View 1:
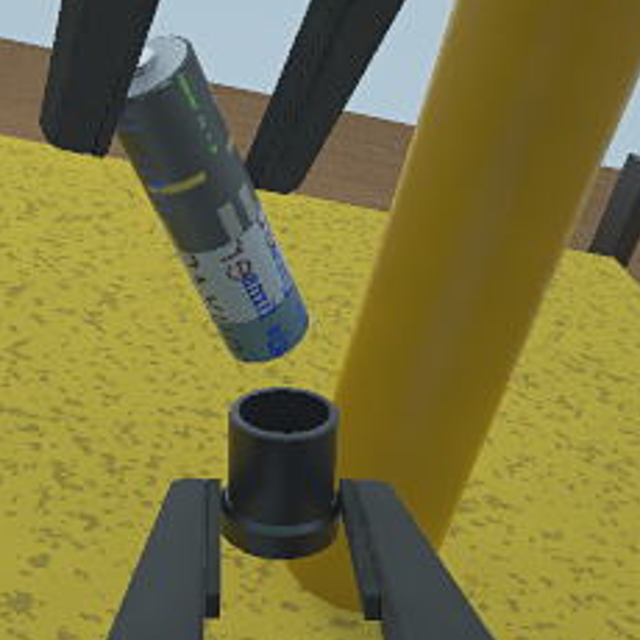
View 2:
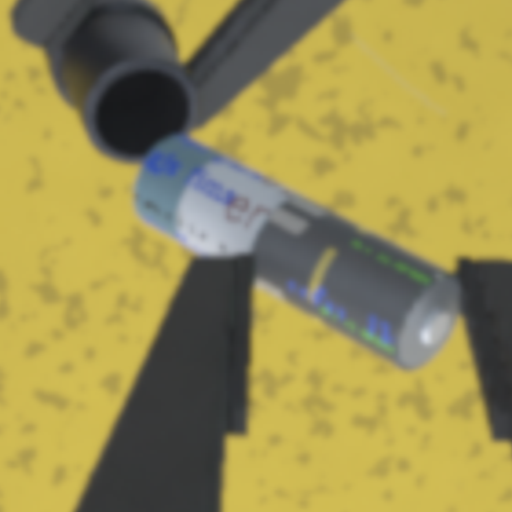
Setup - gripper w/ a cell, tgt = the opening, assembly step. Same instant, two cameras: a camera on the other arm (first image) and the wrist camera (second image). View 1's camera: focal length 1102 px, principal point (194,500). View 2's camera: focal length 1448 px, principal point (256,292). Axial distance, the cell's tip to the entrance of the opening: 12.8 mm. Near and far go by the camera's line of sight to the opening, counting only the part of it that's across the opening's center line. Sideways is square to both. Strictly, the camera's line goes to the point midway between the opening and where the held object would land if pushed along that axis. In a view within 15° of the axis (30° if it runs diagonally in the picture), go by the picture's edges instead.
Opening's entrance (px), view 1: (284,410)
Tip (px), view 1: (268,332)
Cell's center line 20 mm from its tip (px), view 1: (224,240)
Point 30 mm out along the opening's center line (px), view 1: (291,237)
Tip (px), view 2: (167,179)
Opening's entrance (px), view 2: (142,113)
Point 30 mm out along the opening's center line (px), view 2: (196,216)
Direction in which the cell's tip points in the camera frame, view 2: [-0.72, -0.42, 0.56]
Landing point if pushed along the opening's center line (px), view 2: (145,137)
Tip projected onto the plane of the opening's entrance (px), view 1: (266,402)
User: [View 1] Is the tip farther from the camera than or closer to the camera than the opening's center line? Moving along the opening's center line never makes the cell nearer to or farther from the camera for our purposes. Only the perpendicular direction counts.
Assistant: Farther
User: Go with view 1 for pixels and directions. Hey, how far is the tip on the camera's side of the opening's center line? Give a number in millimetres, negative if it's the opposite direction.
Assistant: -3.0
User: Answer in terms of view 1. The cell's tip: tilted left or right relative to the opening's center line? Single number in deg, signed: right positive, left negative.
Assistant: 20.6
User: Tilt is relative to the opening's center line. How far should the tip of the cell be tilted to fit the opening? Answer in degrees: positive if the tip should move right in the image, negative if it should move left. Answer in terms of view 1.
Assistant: -20.6°
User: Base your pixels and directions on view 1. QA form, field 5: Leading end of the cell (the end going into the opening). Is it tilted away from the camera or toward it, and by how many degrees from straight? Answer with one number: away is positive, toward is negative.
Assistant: 19.5°
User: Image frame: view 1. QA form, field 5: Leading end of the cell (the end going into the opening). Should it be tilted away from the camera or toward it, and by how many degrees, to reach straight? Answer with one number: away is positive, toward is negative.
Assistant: -19.5°
